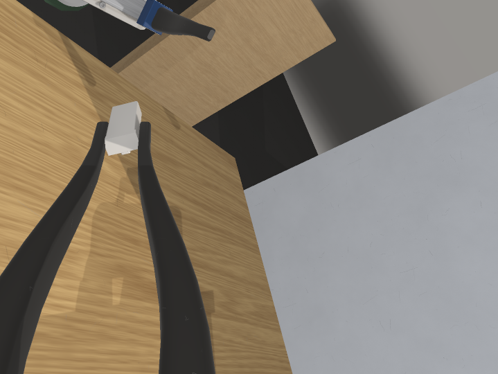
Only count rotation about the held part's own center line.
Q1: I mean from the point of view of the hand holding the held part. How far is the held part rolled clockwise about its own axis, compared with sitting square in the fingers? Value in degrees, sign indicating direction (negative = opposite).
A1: -15
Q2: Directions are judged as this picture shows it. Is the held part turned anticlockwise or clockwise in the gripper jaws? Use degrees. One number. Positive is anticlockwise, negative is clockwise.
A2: +15
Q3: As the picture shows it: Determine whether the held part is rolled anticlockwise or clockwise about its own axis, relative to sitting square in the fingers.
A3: anticlockwise
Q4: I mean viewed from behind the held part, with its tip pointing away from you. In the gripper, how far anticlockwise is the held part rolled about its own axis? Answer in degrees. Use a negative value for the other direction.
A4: +15
